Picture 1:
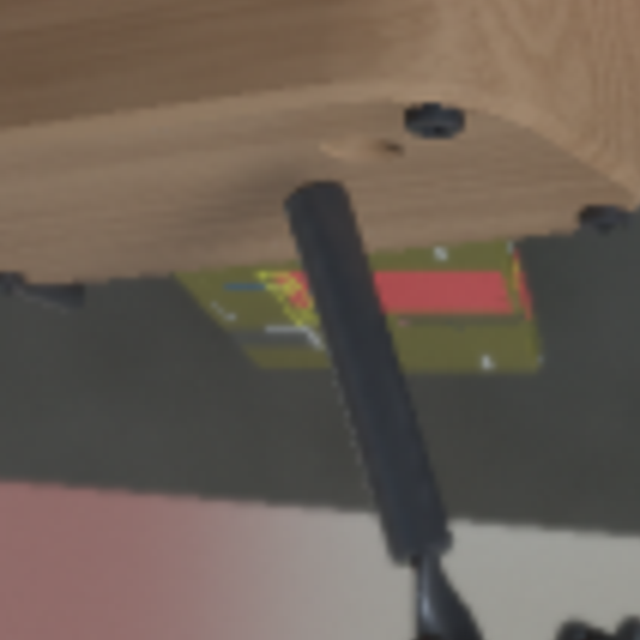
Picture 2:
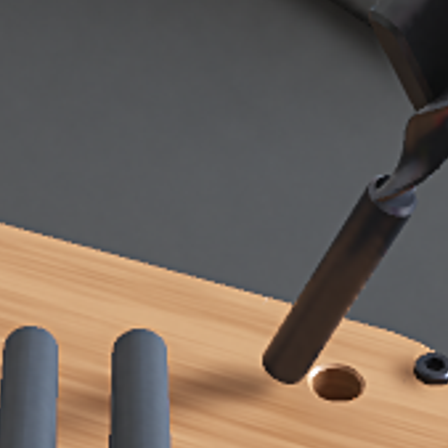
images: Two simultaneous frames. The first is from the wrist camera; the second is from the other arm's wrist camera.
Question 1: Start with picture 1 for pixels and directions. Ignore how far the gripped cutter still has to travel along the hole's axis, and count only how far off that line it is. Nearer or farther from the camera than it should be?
farther

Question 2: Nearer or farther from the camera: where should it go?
nearer

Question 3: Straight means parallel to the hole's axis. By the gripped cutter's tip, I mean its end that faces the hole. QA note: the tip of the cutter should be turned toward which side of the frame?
Right

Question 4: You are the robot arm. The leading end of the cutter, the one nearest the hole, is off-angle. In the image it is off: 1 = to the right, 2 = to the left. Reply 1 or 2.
2

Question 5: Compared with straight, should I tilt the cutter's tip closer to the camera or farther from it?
Closer to the camera.

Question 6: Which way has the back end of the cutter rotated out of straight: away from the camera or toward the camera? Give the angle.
Toward the camera, 6.0°
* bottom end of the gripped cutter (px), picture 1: (313, 191)
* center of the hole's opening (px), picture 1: (362, 149)
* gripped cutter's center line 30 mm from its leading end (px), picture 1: (431, 582)
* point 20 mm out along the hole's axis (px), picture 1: (355, 431)
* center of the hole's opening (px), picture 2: (336, 382)
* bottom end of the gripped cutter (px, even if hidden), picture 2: (282, 367)
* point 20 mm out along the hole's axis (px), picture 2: (360, 229)
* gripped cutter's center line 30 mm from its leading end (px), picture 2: (402, 179)
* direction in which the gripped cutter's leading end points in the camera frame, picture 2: [-0.29, 0.53, 0.80]
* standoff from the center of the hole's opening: 0.19 cm
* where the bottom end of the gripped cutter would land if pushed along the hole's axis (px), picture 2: (280, 381)
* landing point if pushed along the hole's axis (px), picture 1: (314, 164)
